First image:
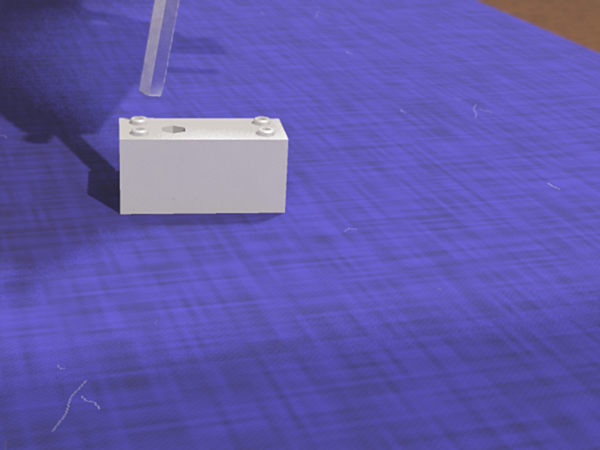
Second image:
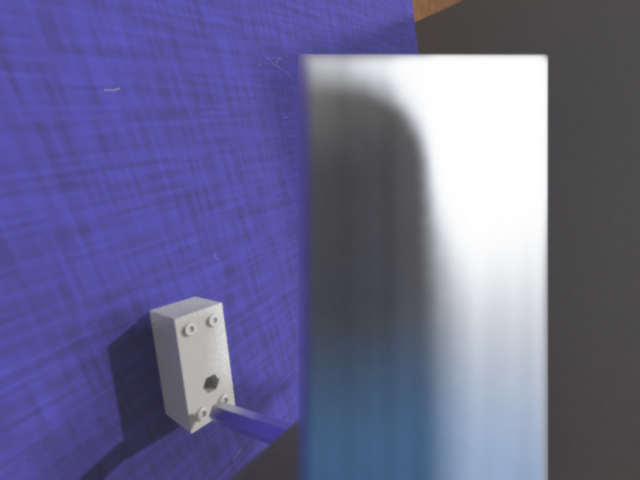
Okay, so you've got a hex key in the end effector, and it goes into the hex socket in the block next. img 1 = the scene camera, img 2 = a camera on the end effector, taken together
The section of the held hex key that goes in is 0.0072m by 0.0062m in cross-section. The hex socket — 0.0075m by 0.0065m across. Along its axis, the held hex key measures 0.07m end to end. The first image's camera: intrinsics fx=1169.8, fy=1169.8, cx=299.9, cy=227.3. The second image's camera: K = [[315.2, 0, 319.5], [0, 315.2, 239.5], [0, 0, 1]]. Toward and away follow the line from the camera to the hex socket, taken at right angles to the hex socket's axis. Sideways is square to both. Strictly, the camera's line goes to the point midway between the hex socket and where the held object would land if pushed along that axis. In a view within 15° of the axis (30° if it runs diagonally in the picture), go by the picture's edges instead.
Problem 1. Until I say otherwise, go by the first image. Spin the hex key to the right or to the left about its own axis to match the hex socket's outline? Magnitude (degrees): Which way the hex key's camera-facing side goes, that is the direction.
8 degrees right

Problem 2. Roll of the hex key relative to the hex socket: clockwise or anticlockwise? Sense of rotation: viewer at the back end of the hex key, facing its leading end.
clockwise

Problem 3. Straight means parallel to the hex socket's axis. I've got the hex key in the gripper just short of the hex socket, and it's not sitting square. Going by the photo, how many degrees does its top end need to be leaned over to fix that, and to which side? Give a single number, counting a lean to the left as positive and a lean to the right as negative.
10°

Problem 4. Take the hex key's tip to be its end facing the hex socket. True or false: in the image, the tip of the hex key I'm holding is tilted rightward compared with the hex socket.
False

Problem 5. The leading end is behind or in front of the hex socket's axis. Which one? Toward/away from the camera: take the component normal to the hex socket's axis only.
behind

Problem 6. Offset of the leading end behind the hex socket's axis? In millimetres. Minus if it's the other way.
4.0

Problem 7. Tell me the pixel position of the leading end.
[150, 92]

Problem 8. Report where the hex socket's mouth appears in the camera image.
[173, 129]

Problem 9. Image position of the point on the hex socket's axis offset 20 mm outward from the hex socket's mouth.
[174, 58]

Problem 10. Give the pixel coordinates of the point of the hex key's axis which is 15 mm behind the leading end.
[160, 40]

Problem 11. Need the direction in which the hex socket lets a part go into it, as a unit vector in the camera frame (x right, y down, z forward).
[-0.05, 0.93, 0.37]

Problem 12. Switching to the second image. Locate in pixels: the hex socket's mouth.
[211, 383]

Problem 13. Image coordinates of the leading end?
[216, 411]

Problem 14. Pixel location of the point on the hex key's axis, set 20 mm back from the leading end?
[249, 423]

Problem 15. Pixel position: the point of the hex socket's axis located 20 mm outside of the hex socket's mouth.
[241, 399]

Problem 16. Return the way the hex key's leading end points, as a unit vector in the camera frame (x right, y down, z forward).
[-0.75, 0.16, 0.64]

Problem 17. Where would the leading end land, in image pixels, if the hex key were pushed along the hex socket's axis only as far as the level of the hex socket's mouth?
[203, 403]

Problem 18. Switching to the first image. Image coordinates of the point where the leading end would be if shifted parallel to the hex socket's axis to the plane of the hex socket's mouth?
[150, 124]
